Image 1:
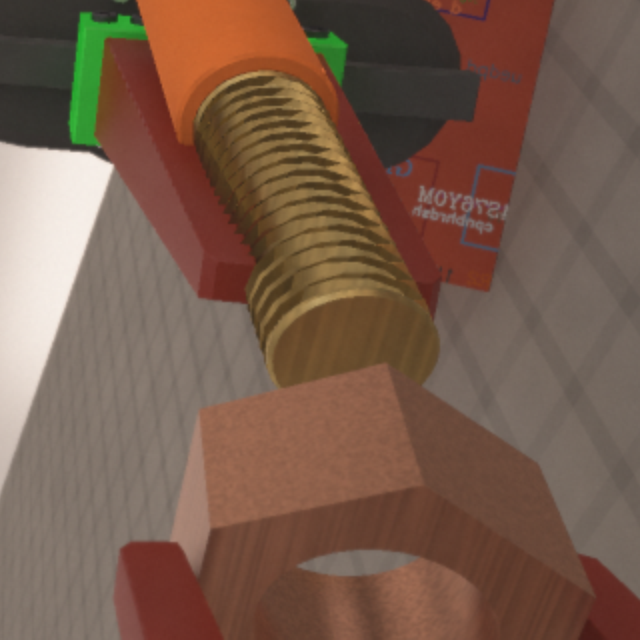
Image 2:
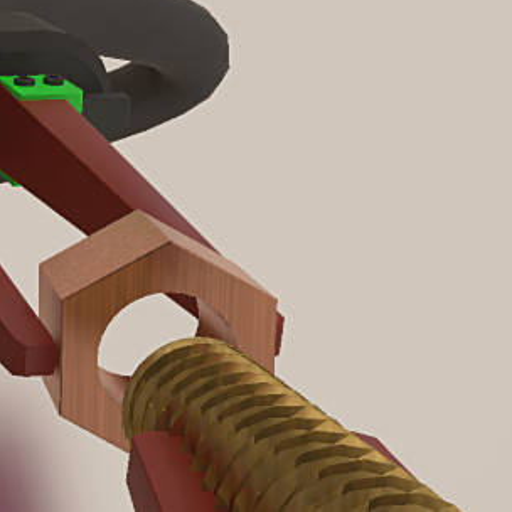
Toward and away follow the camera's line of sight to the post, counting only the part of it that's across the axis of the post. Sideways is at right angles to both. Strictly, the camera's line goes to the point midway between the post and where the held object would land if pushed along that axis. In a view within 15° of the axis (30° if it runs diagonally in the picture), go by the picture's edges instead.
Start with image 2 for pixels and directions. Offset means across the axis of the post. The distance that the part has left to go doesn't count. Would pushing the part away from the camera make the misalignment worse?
Yes
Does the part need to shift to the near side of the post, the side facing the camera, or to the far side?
near
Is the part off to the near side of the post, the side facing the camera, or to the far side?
far
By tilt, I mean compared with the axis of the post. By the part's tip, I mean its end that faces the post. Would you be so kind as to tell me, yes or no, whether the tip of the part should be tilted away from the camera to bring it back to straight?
Yes
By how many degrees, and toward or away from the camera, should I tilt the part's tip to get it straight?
3 degrees, away from the camera.
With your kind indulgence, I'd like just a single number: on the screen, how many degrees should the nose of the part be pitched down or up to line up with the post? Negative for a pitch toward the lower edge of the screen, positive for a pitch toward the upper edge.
+6°
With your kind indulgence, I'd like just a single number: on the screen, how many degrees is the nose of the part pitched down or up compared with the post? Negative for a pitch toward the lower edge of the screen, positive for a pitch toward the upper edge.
-6°
